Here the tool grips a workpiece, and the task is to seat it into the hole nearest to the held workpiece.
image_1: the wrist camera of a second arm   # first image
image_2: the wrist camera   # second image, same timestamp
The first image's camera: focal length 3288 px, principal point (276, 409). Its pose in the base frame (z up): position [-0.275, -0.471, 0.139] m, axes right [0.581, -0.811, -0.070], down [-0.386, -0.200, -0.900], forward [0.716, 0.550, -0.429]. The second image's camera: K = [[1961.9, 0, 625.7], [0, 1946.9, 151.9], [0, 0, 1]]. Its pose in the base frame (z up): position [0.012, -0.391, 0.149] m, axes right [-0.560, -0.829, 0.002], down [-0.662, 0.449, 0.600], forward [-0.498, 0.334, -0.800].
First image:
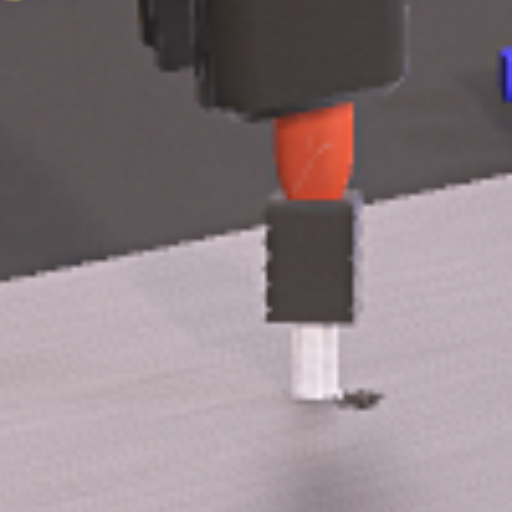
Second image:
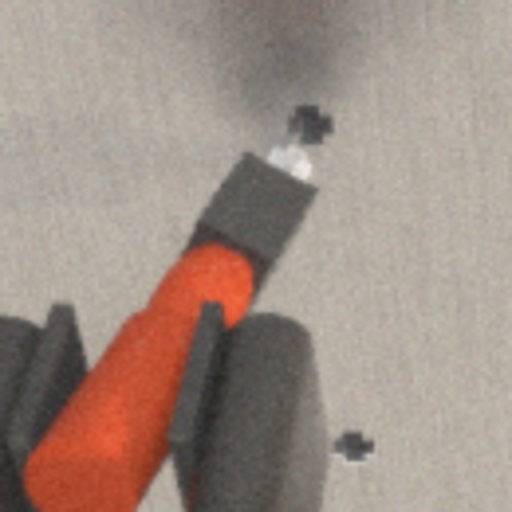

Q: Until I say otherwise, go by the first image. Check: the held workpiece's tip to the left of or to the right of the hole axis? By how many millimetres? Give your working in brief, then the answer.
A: Tip at (314, 394), hole at (359, 399)
Gap along the axis ≈ 0.5 mm
Pushed straight in, it lands at (314, 400)
Its miss has a component of 44.6 px to the left
Scale that way ≈ 11.0 px/mm
Offset = 44.6 / 11.0 = 4.1 mm
Final answer: Left, 4.1 mm

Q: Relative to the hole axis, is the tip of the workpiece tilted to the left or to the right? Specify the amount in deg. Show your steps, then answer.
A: Tip at (314, 394)
20 mm back along its center line: (313, 177)
If it were straight, that would be at (299, 190)
The difference has a component of 14.6 px to the right
At about 11.25 px/mm, that's 14.6 / 11.25 = 1.3 mm
Its back end leans asin(1.3 / 20) = 4° that way, so its tip points to the left
Final answer: Left, 4 degrees

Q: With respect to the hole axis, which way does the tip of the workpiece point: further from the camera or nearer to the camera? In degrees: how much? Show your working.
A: If it were straight, the workpiece would be seen about 65° from end-on
It's seen about 76° from end-on
Its back end leans 76 - 65 = 11° further from the camera, so its tip points nearer to the camera
Final answer: Nearer, 11 degrees
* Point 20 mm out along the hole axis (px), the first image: (346, 194)
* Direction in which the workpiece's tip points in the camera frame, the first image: [0.01, 0.97, 0.24]
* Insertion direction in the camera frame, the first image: [0.07, 0.90, 0.43]
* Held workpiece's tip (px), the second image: (291, 162)
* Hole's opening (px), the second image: (308, 125)
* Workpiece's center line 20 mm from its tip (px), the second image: (212, 284)
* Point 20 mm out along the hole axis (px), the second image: (276, 273)
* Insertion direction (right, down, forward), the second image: [0.00, -0.60, 0.80]
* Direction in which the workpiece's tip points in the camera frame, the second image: [0.17, -0.48, 0.86]
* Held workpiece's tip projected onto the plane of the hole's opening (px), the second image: (292, 158)
